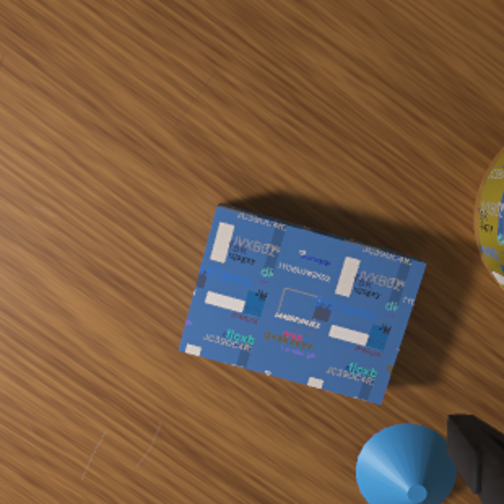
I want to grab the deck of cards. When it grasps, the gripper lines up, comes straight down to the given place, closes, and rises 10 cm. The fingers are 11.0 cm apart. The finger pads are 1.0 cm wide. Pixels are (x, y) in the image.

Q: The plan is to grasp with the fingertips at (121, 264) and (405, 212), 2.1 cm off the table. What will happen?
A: The fingers miss it, and close on air.
